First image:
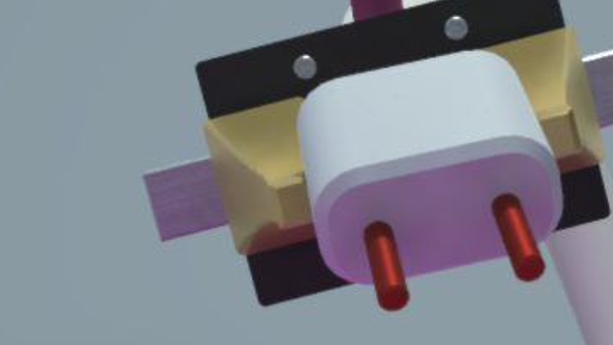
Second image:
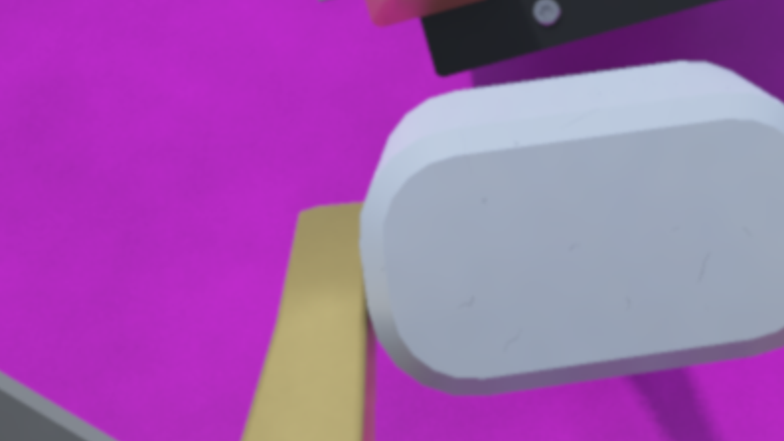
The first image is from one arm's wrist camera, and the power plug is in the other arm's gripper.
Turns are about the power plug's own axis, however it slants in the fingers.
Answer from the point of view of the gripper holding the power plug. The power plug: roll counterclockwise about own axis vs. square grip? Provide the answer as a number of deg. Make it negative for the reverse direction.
3
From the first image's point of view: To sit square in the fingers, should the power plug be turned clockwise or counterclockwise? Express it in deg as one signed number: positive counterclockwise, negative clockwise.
3
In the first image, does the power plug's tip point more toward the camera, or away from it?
Toward
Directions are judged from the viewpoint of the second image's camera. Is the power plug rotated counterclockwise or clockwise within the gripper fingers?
Counterclockwise
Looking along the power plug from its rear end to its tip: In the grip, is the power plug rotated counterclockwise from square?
Yes
